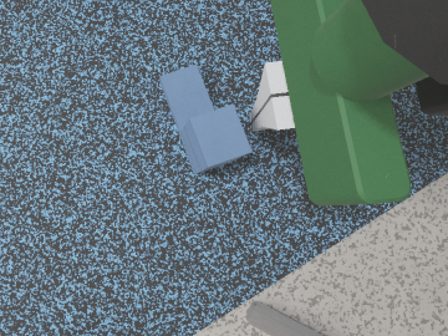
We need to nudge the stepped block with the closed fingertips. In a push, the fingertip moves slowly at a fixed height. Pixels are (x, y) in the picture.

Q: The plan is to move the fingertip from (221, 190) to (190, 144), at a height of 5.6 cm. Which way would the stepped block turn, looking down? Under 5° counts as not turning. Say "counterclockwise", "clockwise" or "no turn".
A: clockwise
